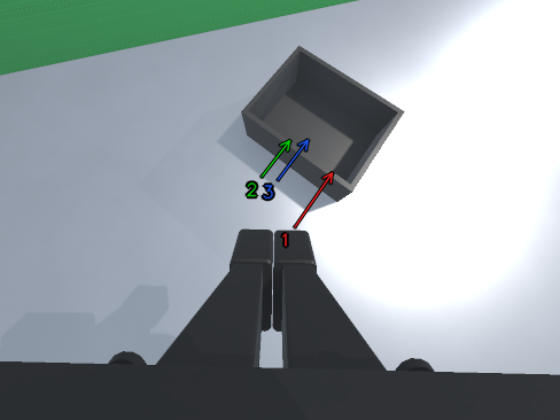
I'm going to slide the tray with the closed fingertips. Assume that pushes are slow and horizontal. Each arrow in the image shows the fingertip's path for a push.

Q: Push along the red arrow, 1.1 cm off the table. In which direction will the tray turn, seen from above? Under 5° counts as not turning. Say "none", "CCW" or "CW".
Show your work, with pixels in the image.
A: The push goes from (294, 227) to (332, 173).
In the image, it goes mostly up.
The center of mass is at (317, 126). Projected to the push's height, it's at (315, 131).
The push's line passes right of the center of mass.
Pushing up, right of the center of mass, turns it counterclockwise.
Answer: CCW
